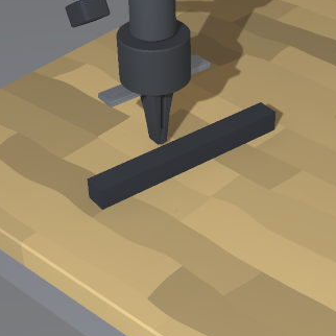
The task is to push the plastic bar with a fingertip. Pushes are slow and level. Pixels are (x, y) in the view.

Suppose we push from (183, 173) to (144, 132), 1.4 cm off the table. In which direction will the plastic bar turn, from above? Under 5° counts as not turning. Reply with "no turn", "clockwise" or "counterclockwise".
clockwise
